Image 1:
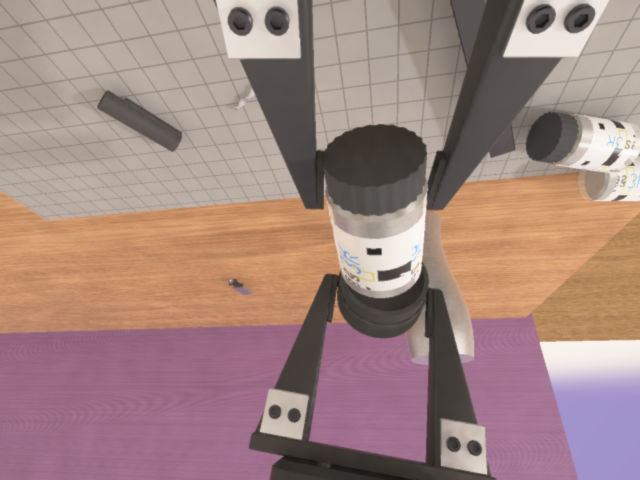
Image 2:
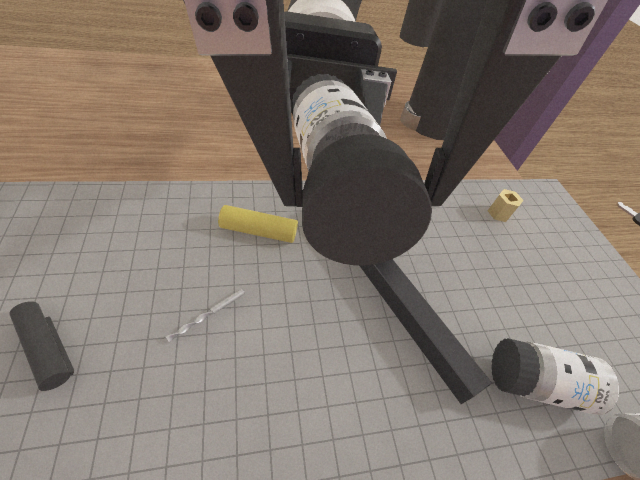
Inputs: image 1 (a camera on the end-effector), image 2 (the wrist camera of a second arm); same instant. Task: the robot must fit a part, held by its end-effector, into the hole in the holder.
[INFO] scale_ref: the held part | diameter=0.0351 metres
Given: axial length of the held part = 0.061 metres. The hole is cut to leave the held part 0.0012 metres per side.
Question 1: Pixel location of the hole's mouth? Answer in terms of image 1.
[384, 275]
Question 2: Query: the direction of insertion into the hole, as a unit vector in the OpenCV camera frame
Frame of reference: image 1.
[0.02, 0.60, 0.80]
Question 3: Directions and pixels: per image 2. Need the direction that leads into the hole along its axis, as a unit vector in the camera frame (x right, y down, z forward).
[0.02, 0.69, -0.72]
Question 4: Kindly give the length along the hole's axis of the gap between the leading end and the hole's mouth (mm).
12
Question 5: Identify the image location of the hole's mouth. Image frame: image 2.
[359, 183]
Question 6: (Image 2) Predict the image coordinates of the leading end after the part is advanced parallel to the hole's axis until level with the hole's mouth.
[351, 176]
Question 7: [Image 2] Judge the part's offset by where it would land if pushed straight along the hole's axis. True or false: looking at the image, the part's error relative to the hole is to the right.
False
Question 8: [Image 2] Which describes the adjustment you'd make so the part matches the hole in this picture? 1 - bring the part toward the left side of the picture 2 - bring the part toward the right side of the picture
2
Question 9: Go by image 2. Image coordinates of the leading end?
[349, 159]
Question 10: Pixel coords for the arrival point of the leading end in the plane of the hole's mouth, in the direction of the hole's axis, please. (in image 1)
[377, 280]
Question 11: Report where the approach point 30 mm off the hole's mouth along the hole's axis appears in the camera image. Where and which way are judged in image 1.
[393, 237]
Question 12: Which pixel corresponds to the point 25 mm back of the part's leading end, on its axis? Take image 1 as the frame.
[377, 229]
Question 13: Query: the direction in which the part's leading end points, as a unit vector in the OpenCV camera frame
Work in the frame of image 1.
[0.17, 0.65, 0.74]
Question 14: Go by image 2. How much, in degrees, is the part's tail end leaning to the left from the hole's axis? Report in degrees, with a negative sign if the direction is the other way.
+10
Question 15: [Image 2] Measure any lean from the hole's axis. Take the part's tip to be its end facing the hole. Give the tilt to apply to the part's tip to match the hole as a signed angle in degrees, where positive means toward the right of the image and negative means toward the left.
-10°
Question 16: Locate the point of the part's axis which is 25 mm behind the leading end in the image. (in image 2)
[336, 134]
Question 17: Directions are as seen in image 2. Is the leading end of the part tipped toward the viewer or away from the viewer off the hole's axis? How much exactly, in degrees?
1 deg toward
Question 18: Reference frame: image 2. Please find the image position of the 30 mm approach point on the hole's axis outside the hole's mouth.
[352, 145]
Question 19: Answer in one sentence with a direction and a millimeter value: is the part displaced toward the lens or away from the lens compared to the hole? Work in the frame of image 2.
It is displaced 4 mm toward the lens.
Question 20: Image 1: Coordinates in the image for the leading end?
[380, 266]
